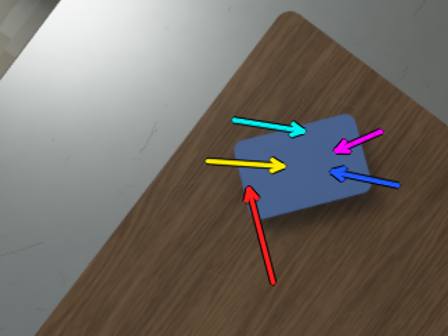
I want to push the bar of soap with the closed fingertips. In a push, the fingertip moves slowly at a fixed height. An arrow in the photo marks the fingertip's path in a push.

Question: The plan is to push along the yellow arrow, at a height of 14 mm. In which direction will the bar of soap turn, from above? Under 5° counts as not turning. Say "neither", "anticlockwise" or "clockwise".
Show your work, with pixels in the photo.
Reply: The push goes from (207, 161) to (282, 166).
In the photo, it goes mostly right.
The center of mass is at (300, 166).
The push's line passes through the center of mass.
Pushing right, through the center of mass, slides it with almost no turn.
Answer: neither
